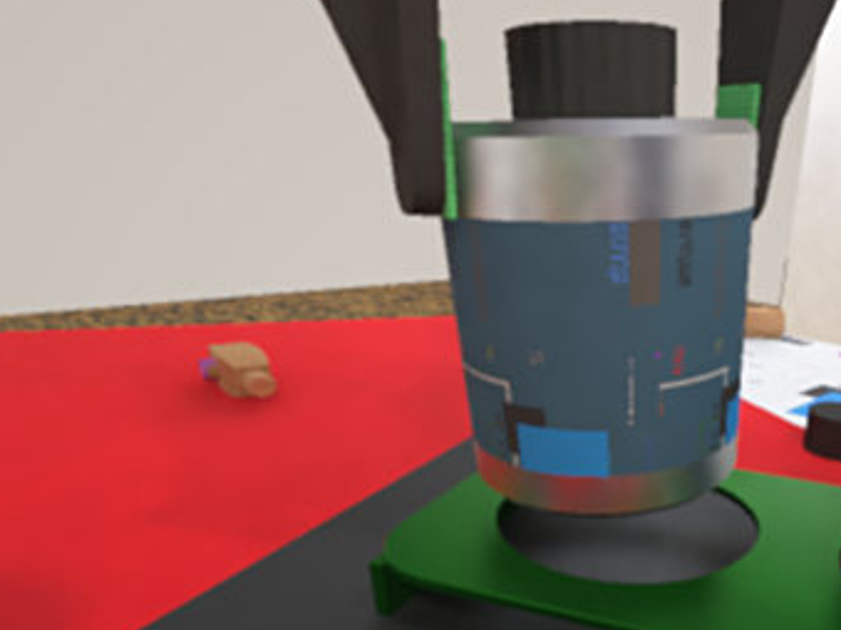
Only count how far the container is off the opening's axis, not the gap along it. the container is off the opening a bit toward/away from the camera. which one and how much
away, 3 mm
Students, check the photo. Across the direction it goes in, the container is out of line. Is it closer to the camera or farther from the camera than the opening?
Farther
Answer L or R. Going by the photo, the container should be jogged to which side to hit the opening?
R
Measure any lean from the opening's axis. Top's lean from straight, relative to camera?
2° toward the camera.
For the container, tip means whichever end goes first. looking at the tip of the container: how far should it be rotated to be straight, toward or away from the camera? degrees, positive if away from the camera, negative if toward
-2°
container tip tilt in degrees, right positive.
4
